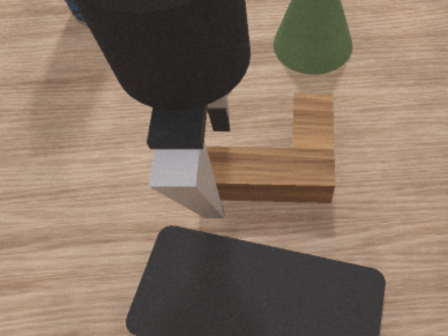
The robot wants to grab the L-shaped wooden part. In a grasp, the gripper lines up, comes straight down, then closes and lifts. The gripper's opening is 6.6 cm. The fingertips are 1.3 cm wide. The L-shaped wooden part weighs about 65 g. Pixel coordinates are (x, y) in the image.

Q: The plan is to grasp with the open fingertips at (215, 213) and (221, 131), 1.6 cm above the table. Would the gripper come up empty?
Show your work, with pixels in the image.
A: Way in: clear.
The fingers overlap it by 1.1 cm from their tips.
Width at the pads: 2.8 cm
Once gripped, the pads press on it head-on.
Weight: about 65 g
Center of mass: (282, 159), 4.6 cm horizontally from the middle of where it's gripped
The pads can hold that.
Answer: No
